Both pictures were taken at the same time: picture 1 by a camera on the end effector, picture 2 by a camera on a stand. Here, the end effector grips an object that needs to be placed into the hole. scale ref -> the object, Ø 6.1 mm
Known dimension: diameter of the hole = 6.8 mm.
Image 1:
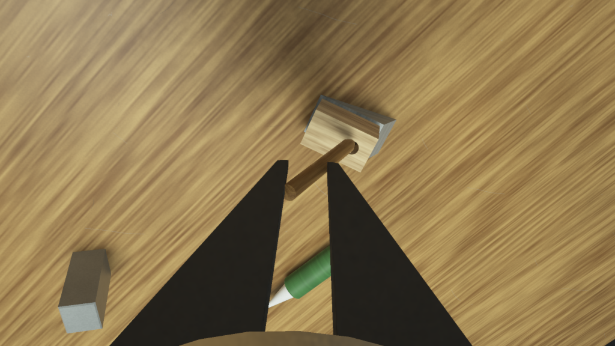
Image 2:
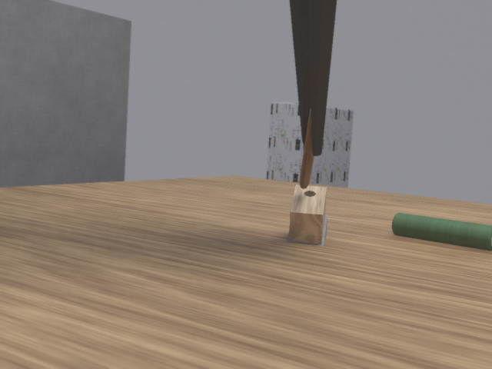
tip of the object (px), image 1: [350, 143]
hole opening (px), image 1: [351, 147]
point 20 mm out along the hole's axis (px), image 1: [347, 164]
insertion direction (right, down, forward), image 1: [0.17, -0.39, 0.90]
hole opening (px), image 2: [309, 193]
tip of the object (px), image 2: [303, 186]
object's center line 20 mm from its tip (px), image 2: [307, 161]
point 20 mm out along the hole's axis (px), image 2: [311, 163]
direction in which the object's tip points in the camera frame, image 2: [-0.05, 0.69, 0.72]
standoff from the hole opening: 5.4 mm
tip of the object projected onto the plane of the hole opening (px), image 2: [303, 194]
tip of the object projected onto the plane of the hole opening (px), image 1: [351, 139]
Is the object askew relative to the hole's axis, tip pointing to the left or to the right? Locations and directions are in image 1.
right
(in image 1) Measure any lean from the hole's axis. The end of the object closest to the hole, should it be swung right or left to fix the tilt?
It should be swung left.
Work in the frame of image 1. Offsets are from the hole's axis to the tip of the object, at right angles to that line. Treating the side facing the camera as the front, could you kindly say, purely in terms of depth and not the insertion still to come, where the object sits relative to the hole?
In front of it
